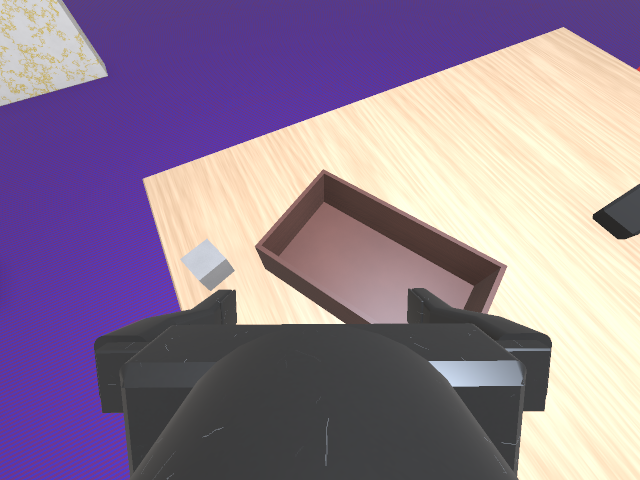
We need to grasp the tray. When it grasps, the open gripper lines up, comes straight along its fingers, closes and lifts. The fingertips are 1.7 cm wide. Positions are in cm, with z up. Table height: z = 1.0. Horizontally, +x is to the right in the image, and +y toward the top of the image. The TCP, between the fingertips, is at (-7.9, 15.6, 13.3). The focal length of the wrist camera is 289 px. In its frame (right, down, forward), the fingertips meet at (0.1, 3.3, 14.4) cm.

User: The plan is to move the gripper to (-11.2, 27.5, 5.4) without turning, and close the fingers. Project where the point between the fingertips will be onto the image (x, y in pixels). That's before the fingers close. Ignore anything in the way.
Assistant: (285, 202)

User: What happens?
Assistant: It's held firmly, and lifts cleanly.

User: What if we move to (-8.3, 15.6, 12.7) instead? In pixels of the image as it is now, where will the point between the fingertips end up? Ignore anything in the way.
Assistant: (312, 308)

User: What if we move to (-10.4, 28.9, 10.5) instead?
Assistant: (289, 150)

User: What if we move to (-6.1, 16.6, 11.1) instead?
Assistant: (352, 298)

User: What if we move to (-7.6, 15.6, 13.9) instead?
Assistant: (327, 302)

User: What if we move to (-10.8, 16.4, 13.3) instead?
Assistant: (263, 291)

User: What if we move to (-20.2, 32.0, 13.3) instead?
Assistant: (159, 94)

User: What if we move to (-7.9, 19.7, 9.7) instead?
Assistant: (321, 259)

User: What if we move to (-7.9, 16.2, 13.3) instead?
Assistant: (321, 295)
